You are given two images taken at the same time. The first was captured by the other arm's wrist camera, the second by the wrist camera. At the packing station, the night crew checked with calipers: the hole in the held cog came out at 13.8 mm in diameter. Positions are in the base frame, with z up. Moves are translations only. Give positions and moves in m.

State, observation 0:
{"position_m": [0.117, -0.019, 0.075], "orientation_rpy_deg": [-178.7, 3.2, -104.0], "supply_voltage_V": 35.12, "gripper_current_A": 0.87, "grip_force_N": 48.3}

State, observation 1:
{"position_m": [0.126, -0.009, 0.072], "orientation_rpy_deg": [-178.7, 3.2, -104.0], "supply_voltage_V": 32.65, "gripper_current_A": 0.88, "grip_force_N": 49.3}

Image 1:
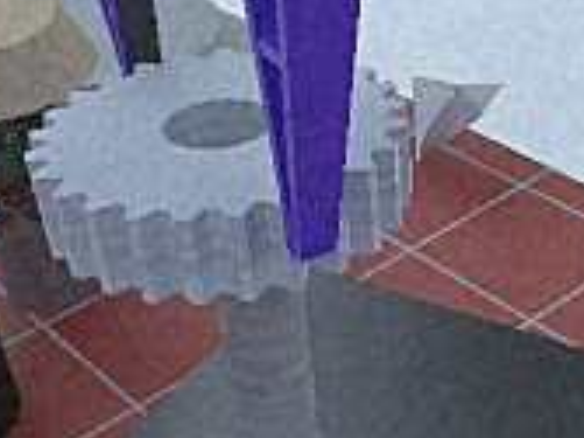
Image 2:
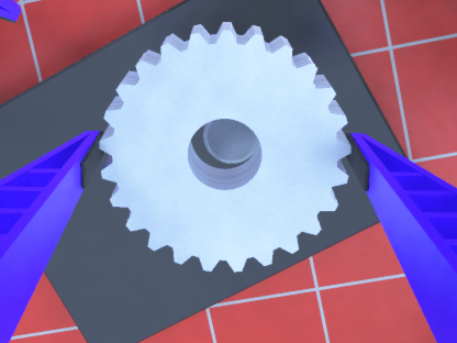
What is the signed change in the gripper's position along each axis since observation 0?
[0.009, 0.010, -0.003]
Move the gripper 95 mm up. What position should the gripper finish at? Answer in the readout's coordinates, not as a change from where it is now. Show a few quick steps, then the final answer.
Now at [0.126, -0.009, 0.072]
Move by [0.000, 0.000, 0.095]
x: 0.126 + 0.000 = 0.126
y: -0.009 + 0.000 = -0.009
z: 0.072 + 0.095 = 0.167
=> [0.126, -0.009, 0.167]
